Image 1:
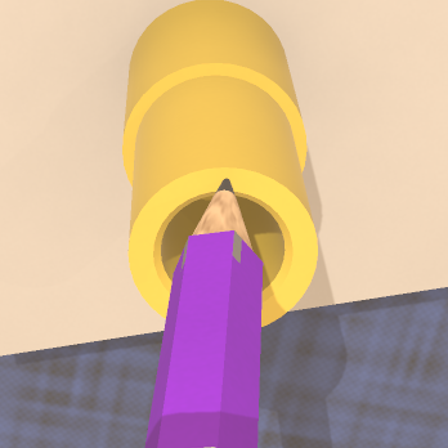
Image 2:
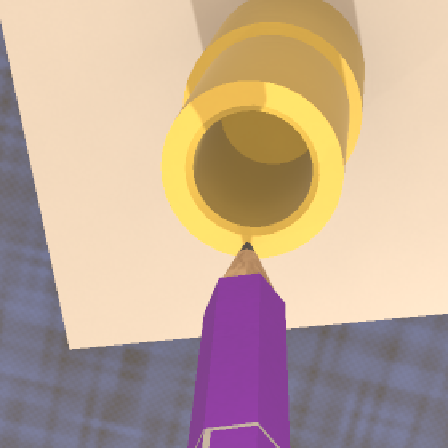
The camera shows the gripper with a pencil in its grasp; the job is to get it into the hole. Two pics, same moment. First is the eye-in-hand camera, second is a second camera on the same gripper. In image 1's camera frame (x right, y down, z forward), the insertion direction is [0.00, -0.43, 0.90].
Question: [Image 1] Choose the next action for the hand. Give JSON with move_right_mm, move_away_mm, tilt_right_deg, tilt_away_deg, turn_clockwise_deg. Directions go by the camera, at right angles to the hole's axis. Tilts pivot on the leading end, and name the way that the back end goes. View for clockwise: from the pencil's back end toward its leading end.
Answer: {"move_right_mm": -1.3, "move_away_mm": 10.6, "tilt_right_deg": 5, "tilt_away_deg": 1, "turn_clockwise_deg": 0}
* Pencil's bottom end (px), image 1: (226, 181)
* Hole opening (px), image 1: (223, 254)
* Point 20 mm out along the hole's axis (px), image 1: (229, 333)
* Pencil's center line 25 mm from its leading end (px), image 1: (217, 274)
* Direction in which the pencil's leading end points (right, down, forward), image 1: [0.08, -0.43, 0.90]
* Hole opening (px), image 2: (252, 171)
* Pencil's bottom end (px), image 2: (247, 245)
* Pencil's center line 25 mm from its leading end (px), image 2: (244, 313)
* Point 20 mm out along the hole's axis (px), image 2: (236, 216)
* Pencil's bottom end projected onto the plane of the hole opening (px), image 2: (247, 244)
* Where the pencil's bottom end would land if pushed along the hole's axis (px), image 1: (226, 181)

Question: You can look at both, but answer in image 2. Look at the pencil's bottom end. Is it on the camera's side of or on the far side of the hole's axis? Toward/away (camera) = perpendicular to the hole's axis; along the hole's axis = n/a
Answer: Far side

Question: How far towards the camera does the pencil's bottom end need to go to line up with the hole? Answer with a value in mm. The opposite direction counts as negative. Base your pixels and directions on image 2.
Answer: +10

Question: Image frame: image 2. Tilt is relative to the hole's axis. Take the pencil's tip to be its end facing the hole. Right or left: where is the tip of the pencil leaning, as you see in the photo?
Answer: left

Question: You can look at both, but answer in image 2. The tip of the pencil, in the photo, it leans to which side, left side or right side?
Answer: left
